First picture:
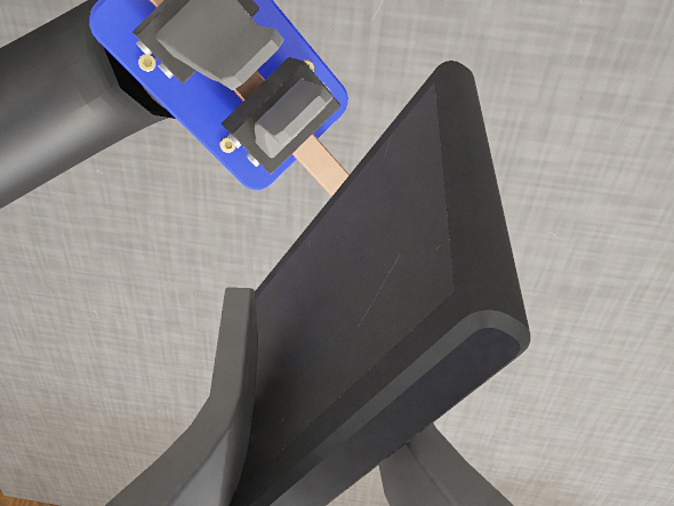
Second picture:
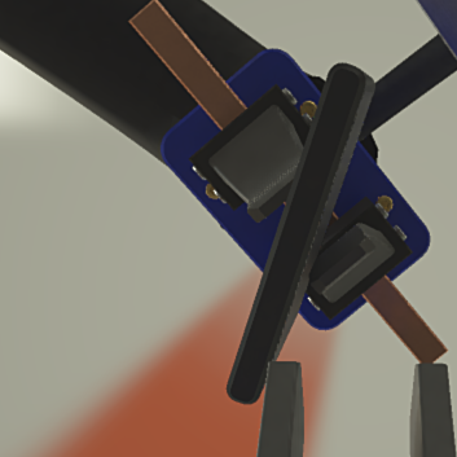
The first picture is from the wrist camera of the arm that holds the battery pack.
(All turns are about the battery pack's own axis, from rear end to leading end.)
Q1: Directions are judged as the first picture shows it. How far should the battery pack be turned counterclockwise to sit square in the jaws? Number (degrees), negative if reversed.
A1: 32
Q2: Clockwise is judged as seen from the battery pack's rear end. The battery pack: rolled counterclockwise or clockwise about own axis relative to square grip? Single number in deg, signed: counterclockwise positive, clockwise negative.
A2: -32
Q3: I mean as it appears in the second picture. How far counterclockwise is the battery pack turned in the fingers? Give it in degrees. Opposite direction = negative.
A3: 32
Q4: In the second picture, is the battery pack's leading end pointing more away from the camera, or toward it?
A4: toward
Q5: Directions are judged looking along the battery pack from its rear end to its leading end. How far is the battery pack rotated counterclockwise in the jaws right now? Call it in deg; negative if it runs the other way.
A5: -32
